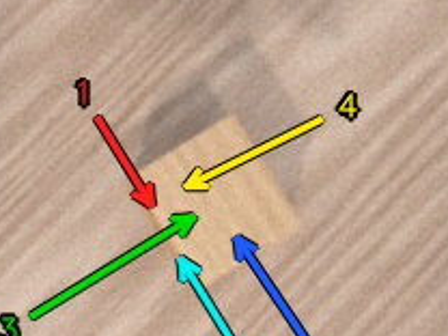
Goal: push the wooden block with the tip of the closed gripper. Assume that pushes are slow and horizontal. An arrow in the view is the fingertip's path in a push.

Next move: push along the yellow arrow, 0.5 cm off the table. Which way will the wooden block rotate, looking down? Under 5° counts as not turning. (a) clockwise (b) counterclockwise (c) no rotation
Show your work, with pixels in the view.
The push goes from [320, 120] to [187, 186].
In the view, it goes mostly left.
The center of mass is at [211, 206].
The push's line passes above the center of mass.
Pushing left, above the center of mass, turns it counterclockwise.
Answer: b
